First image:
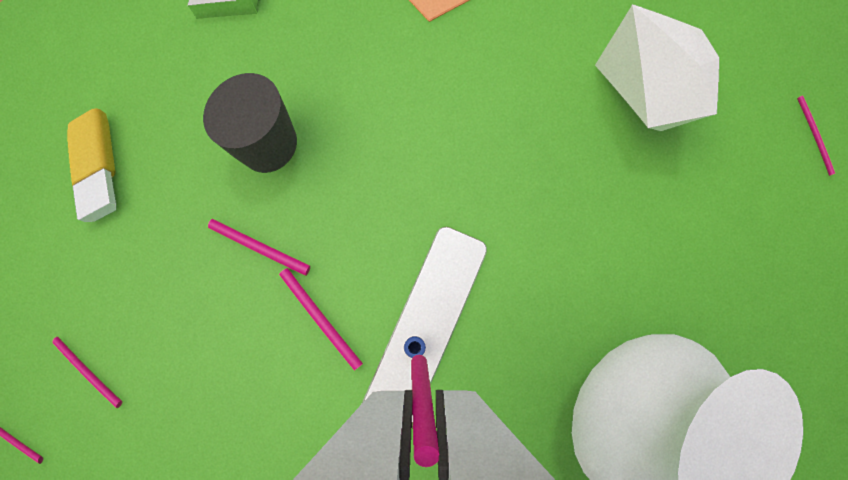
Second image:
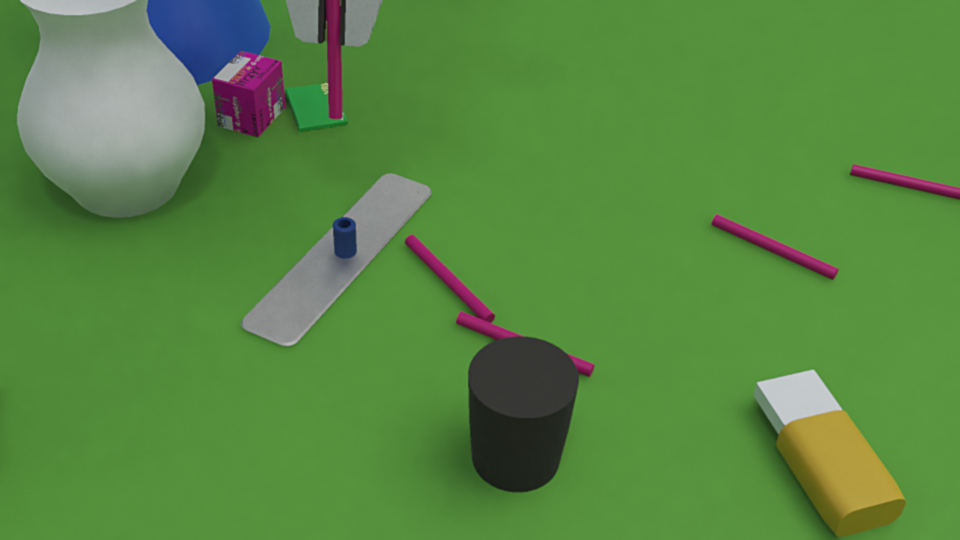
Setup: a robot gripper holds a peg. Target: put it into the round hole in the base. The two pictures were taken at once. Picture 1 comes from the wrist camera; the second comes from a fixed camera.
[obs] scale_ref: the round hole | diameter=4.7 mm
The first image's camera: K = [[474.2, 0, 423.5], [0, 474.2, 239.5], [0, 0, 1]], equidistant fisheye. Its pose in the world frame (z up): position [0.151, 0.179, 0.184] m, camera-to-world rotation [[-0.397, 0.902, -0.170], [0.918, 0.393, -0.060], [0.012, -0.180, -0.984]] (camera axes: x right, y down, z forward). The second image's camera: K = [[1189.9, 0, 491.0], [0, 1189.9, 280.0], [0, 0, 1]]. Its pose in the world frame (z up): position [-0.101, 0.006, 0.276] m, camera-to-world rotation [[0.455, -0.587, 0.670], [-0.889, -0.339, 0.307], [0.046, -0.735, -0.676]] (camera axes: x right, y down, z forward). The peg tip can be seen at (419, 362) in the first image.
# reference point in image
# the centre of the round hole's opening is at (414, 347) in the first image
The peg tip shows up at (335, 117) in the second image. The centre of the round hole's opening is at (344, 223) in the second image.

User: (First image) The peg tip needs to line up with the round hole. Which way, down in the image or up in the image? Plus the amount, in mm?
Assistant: Up, 2.1 mm
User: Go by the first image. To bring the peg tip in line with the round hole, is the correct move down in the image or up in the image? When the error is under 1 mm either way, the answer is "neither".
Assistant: Up
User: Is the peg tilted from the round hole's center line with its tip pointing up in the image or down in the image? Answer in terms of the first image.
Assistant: Up
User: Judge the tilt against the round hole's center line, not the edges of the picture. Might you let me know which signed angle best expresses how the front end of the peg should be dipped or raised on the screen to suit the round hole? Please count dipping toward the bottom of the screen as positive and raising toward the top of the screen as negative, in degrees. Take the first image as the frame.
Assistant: +16°
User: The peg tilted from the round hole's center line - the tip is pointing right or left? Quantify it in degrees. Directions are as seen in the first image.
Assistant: Left, 1°
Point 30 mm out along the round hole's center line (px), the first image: (413, 352)
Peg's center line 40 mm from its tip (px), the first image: (424, 435)
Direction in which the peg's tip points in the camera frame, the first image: [-0.04, -0.10, 0.99]
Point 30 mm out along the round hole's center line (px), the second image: (340, 152)
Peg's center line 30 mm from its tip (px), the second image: (333, 23)
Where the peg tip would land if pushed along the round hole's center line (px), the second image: (340, 219)
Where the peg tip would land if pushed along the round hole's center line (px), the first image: (418, 353)
